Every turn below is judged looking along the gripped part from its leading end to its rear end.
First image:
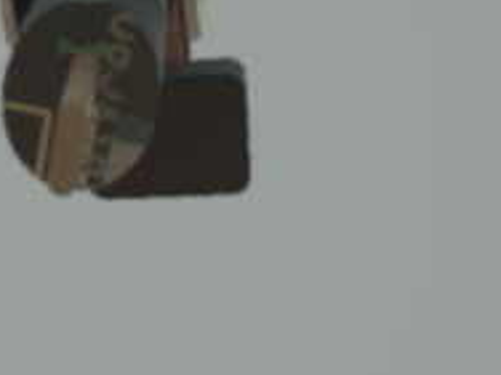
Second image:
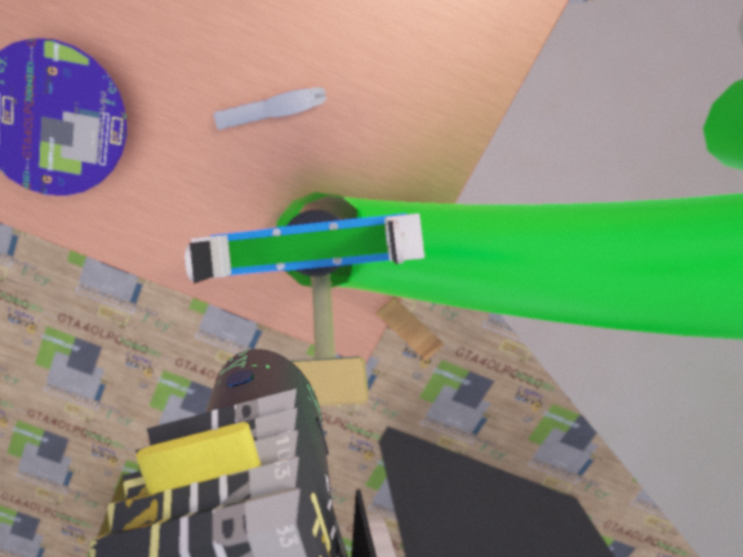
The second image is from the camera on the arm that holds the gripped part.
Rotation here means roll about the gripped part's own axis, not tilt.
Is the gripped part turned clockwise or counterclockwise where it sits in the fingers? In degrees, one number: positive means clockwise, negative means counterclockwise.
16.8

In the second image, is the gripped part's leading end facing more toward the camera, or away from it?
away
